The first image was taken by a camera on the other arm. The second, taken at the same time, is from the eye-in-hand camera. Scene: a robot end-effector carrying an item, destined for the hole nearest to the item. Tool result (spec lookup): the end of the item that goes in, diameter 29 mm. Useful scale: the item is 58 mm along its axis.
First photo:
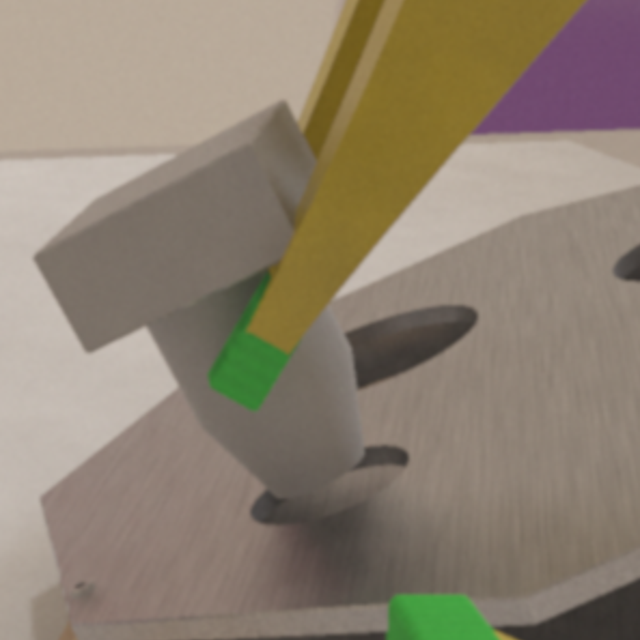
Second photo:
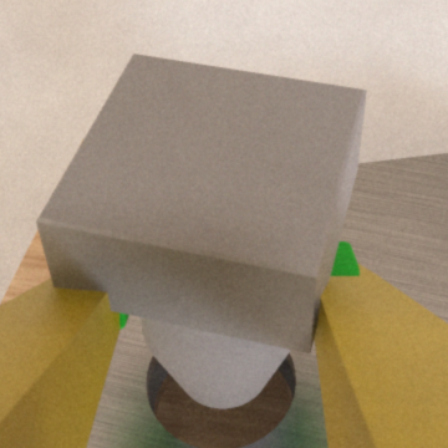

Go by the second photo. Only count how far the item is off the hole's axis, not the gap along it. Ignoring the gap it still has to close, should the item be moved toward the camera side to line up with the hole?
Yes
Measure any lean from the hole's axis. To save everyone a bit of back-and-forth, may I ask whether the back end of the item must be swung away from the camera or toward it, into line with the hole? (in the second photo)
Toward
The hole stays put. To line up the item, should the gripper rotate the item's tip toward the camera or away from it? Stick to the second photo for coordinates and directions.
Rotate the tip 6° away from the camera.
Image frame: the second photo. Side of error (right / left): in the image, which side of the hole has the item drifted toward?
Right
